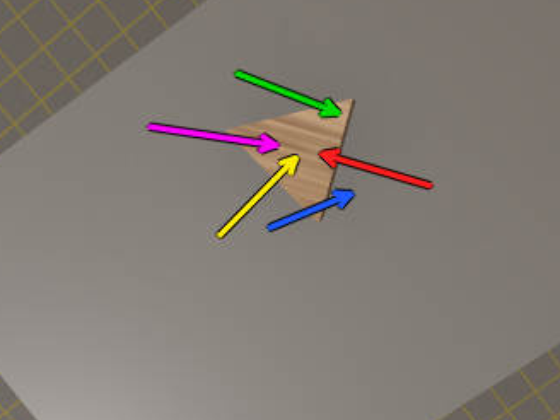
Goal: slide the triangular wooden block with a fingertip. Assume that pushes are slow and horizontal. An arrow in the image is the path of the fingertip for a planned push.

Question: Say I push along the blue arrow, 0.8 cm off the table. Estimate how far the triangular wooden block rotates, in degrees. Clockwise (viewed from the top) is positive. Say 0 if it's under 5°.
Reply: -46
